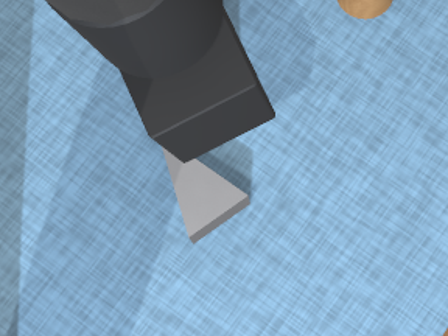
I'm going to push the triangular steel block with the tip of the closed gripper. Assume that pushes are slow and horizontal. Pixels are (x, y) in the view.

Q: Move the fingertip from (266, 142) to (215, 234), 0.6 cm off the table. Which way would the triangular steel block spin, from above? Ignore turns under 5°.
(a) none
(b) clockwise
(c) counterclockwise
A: b
